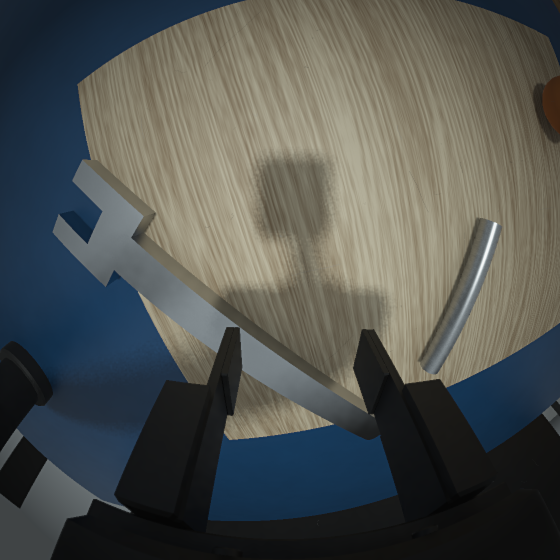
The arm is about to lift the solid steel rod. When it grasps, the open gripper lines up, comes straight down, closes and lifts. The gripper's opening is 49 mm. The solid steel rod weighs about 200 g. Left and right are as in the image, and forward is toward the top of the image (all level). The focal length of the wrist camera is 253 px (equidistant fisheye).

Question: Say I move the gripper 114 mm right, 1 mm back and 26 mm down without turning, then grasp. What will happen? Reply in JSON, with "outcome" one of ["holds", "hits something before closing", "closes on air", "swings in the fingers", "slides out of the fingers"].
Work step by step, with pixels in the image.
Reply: Open fingertips: [446, 313] and [496, 311]
Their height above the table: 24 mm
Way in: clear.
Between the pads: nothing. They close 7 mm short of it.
Answer: {"outcome": "closes on air"}

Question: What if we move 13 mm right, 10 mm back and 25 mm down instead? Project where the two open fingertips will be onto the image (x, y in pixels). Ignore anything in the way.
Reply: [274, 335] and [365, 335]

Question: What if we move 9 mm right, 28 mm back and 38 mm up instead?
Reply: [261, 464] and [386, 456]
